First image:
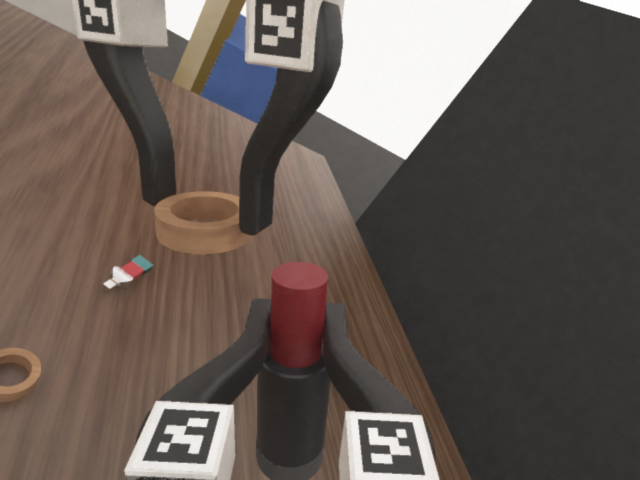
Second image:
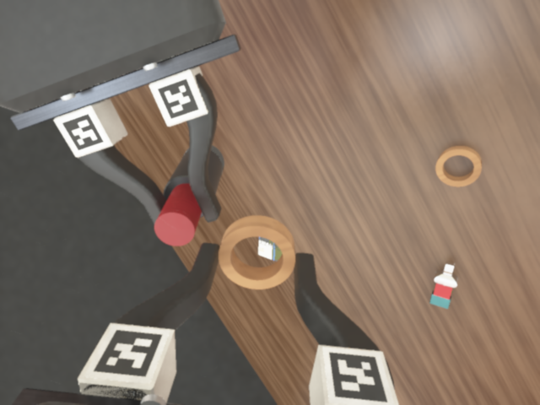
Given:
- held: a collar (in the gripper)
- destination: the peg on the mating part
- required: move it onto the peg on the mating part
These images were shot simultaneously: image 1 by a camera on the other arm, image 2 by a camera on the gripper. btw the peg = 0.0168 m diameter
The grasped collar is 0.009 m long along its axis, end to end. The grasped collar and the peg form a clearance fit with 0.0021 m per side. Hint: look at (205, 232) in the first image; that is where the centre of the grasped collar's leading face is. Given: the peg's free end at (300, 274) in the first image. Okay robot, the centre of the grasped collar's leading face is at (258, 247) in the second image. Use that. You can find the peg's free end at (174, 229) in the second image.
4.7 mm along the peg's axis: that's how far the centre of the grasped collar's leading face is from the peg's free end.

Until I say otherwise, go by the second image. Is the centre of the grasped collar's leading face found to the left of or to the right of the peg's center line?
right
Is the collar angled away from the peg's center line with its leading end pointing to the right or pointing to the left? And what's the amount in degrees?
3° right
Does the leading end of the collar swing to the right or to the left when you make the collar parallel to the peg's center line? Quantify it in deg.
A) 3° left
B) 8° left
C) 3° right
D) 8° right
A
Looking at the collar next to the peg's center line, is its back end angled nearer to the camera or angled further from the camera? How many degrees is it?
1° nearer
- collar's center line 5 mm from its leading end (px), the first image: (205, 218)
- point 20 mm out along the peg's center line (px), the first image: (303, 211)
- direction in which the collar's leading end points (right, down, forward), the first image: [-0.10, 0.89, 0.45]
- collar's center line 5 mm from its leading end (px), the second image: (257, 254)
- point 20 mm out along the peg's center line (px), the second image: (161, 259)
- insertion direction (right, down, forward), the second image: [0.00, -0.48, 0.88]
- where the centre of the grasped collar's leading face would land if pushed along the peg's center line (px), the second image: (258, 240)
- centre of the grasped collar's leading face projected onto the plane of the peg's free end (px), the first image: (206, 245)
